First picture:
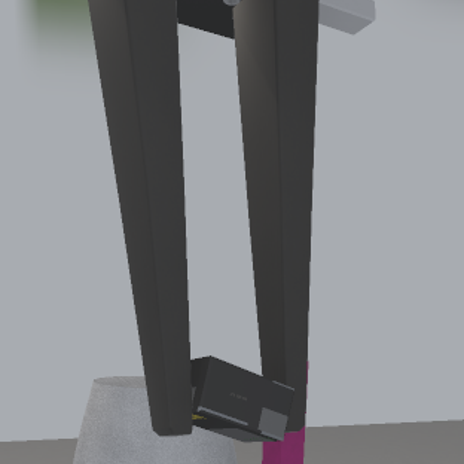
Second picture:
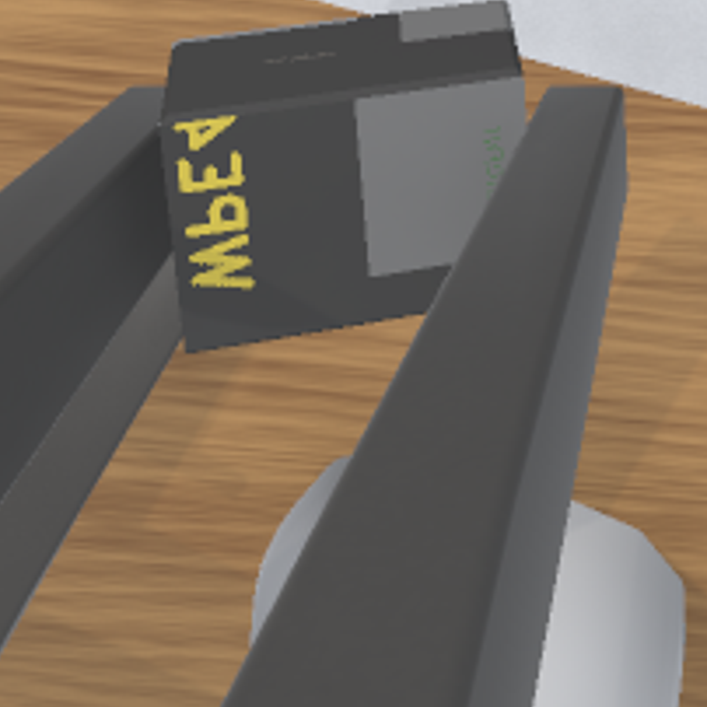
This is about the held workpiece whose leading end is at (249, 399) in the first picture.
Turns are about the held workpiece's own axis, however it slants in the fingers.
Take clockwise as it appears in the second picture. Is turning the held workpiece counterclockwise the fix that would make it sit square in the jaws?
no
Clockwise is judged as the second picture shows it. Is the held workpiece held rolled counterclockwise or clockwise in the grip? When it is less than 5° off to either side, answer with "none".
counterclockwise
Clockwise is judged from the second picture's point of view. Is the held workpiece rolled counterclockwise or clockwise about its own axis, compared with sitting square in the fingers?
counterclockwise
